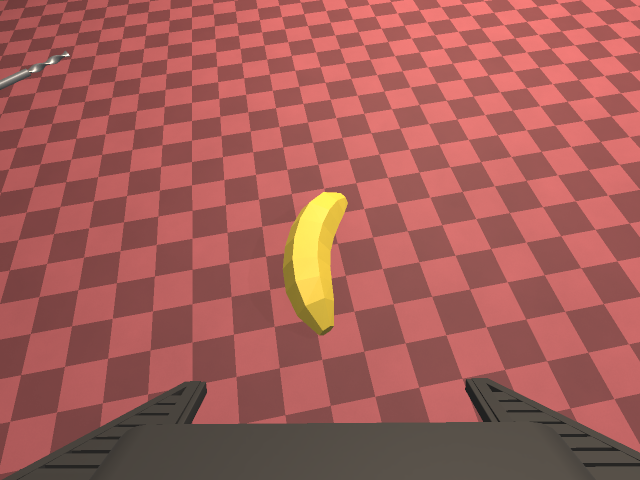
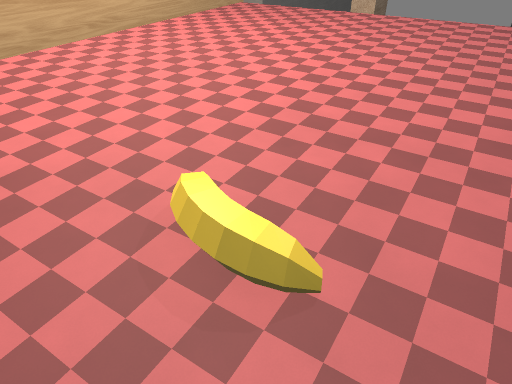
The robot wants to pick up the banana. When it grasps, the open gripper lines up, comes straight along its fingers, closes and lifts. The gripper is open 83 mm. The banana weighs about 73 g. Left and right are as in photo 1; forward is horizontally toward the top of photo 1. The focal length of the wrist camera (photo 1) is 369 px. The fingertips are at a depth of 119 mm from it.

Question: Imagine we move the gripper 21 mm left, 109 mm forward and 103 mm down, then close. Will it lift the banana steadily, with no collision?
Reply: No
